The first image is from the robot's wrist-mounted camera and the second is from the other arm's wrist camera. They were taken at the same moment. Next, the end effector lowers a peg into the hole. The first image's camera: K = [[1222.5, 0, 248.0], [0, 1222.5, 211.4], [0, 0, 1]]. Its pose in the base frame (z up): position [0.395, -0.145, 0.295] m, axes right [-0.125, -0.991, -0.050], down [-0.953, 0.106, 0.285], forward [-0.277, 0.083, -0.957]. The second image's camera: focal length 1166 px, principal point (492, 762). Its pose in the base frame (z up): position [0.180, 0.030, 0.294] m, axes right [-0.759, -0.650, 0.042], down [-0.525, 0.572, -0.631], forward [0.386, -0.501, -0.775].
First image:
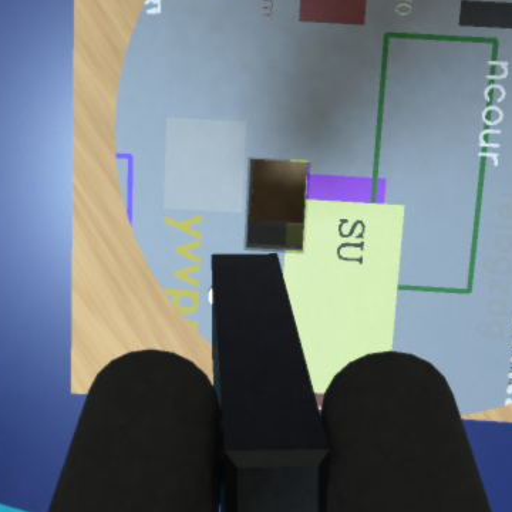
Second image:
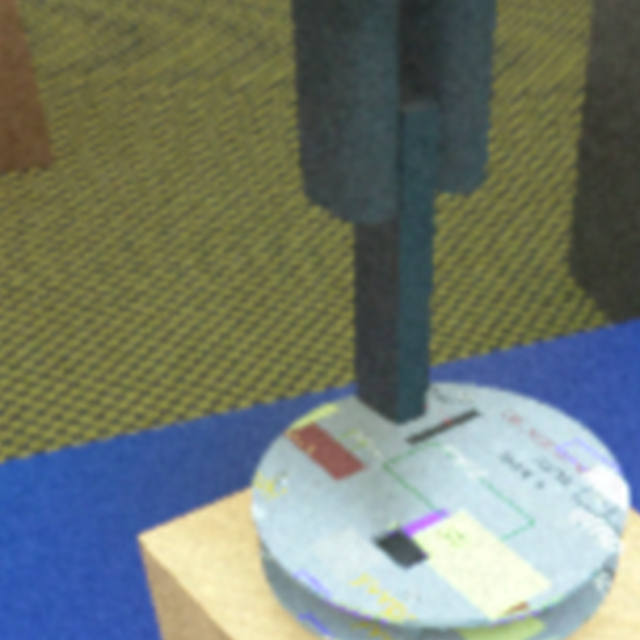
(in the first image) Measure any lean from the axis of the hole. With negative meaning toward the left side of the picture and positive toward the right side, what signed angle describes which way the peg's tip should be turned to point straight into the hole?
+5°

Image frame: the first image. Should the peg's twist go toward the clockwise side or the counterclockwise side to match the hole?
clockwise

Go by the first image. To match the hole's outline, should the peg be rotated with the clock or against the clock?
with

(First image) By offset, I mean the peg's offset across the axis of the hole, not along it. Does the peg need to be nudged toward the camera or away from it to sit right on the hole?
Toward it

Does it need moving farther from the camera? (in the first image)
No.

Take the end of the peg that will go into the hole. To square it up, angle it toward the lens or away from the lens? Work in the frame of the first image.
Toward the lens

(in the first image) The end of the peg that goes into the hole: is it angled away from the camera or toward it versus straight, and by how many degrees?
Away from the camera, 4°

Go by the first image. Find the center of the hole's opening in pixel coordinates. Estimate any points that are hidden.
(276, 206)

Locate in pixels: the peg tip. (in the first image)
(244, 304)

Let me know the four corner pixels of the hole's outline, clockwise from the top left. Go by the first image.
(250, 159), (308, 162), (302, 251), (246, 248)

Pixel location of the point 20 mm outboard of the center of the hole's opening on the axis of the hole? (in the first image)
(273, 243)

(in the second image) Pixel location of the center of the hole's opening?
(401, 546)

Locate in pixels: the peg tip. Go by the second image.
(390, 411)

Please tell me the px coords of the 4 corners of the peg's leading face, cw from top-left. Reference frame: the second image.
(361, 403), (384, 395), (420, 418), (397, 427)

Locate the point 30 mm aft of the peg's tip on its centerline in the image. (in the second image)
(393, 275)

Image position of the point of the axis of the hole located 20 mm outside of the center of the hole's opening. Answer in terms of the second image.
(399, 481)

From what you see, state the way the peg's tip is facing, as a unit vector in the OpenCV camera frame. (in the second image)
[-0.08, 0.71, 0.70]

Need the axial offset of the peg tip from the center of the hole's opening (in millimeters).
42 mm

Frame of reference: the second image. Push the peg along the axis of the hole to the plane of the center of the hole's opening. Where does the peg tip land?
(395, 555)

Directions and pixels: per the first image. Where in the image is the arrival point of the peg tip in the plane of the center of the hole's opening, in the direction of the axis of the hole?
(257, 215)
